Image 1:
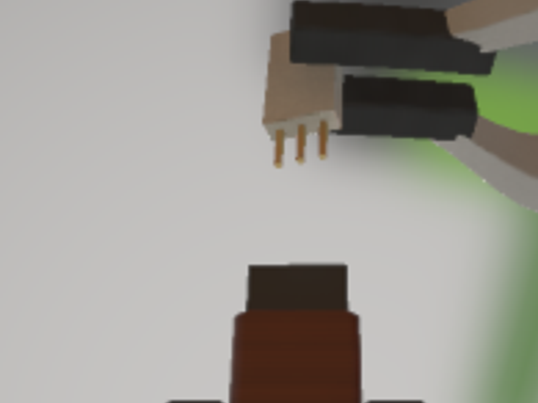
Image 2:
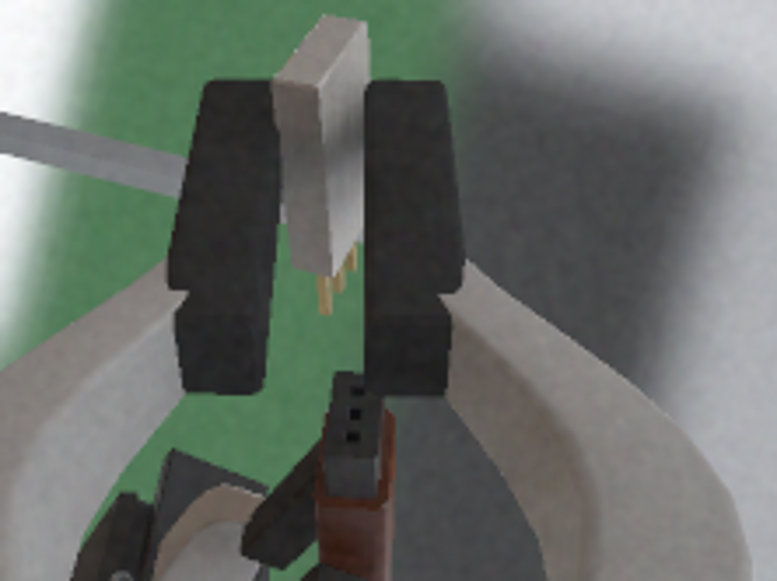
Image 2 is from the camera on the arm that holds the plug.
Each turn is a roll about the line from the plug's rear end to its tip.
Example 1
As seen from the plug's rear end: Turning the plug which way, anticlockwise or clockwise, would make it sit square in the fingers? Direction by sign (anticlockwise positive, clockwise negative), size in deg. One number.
21
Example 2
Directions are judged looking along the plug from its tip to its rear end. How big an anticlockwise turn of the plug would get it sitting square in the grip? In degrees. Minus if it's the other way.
-21
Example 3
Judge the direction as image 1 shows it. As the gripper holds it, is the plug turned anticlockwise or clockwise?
anticlockwise
